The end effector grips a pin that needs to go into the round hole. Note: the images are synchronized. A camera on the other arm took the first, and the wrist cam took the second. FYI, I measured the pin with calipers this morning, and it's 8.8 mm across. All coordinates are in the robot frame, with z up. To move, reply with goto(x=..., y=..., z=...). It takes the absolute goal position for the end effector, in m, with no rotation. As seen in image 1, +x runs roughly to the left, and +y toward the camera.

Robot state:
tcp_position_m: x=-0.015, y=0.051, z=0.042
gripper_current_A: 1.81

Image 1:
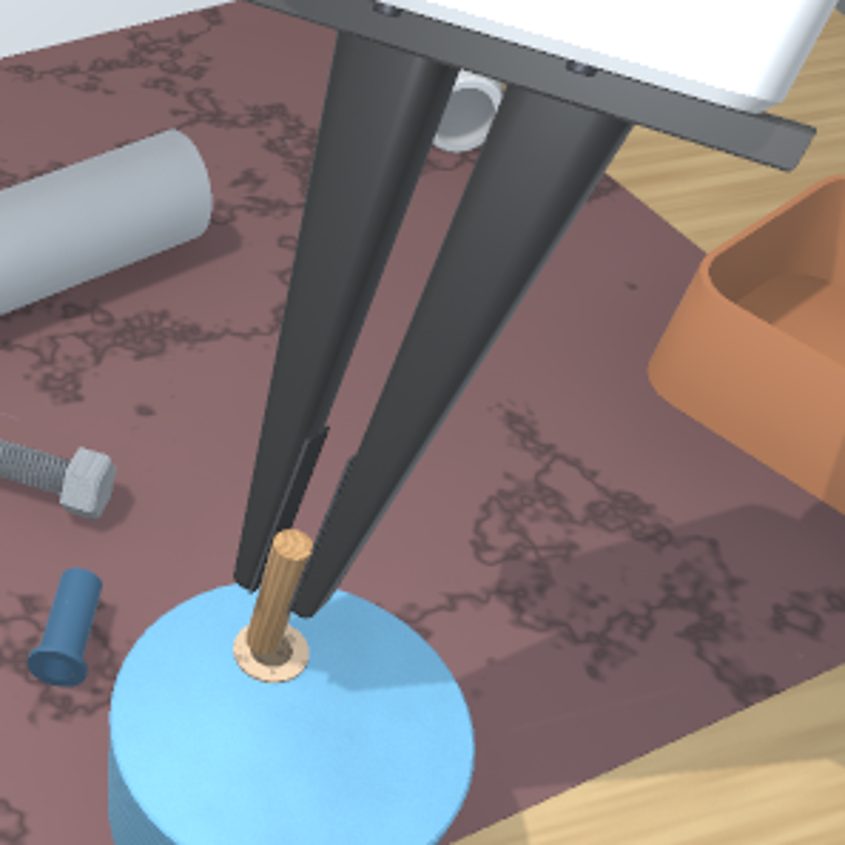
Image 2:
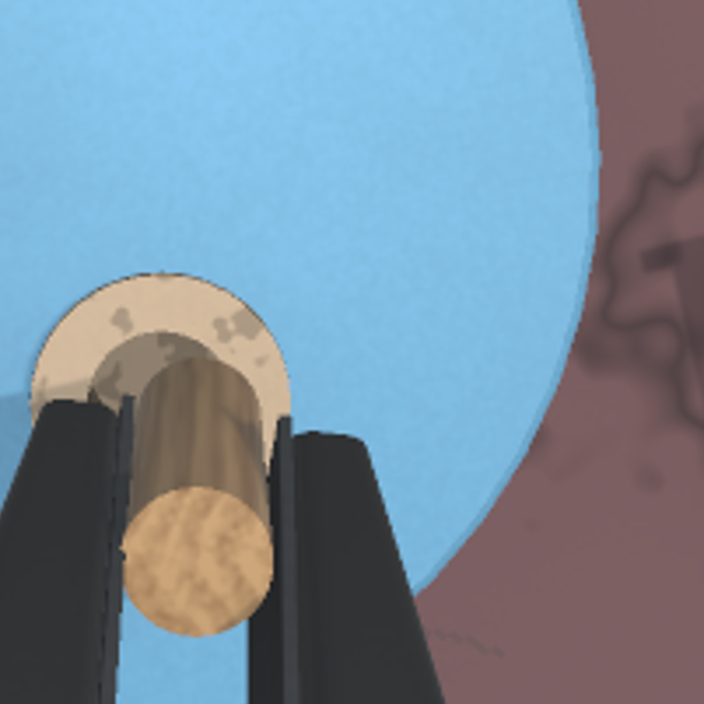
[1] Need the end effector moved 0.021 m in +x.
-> goto(x=0.006, y=0.051, z=0.042)
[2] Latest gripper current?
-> 1.81 A
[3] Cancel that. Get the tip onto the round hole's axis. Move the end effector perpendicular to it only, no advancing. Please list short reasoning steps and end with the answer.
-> Now at x=-0.015, y=0.051, z=0.042
Move by x=-0.002, y=0.002, z=0.000
x: -0.015 - 0.002 = -0.017
y: 0.051 + 0.002 = 0.053
z: 0.042 + 0.000 = 0.042
So: goto(x=-0.017, y=0.053, z=0.042)
